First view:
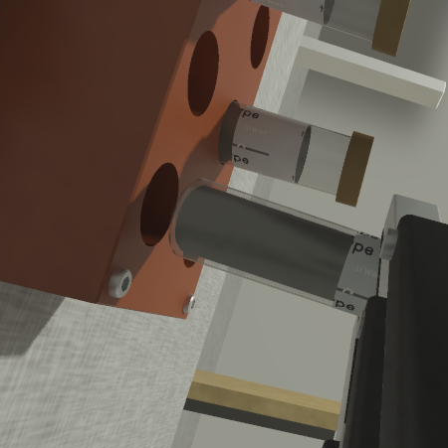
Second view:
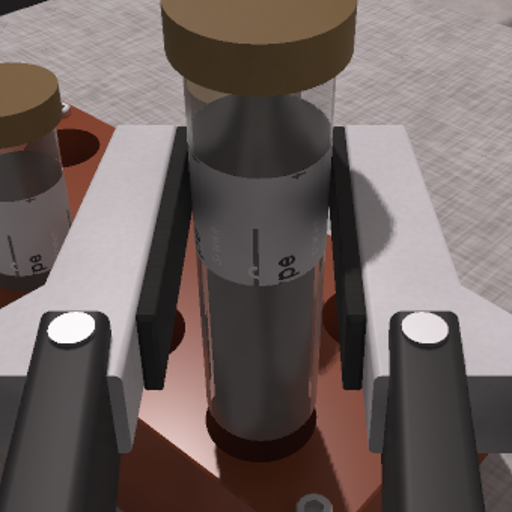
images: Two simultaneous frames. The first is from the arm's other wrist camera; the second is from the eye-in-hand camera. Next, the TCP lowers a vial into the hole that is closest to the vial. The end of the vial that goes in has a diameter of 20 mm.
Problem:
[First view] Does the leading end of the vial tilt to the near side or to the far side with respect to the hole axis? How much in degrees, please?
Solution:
5° to the far side
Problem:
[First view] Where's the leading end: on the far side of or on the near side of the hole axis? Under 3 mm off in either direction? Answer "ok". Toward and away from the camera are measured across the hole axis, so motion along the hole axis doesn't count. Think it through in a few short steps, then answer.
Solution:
The first view: leading end at x=188, y=216, hole at x=160, y=204
The second view: leading end at x=261, y=396, hole at x=261, y=416
Let g be the gap along the axis, d the offset away from the first view's camera, and s the offset downward in the first view
s ≈ 0.9 mm
In the first view it looks 6.4 mm out along the axis: 0.94 g + 0.34 d = 6.4
In the second view it looks 0.2 mm across the axis (right is positive): 0.53 d + 0.85 s = 0.2
Solving: g = 7.2 mm, d = -1.1 mm
Answer: ok
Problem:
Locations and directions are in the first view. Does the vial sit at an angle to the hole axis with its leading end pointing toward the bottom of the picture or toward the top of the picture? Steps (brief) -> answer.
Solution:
Leading end at x=188, y=216
30 mm back along its center line: x=306, y=256
If it were straight, that would be at x=309, y=249
The difference has a component of 7.4 px toward the bottom of the picture
At about 4.02 px/mm, that's 7.4 / 4.02 = 1.8 mm
Its rear end leans asin(1.8 / 30) = 3° that way, so its leading end points toward the top of the picture
Answer: Up
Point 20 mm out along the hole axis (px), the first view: x=243, y=227
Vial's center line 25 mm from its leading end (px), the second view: x=261, y=304
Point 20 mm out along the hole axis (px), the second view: x=259, y=339
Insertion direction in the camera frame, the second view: [0.00, 0.83, 0.56]
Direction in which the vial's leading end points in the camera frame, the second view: [-0.01, 0.77, 0.64]
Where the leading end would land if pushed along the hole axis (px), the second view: x=262, y=422
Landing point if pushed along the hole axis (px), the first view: x=158, y=208
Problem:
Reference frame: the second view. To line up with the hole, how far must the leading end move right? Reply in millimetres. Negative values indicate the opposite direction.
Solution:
-0.2
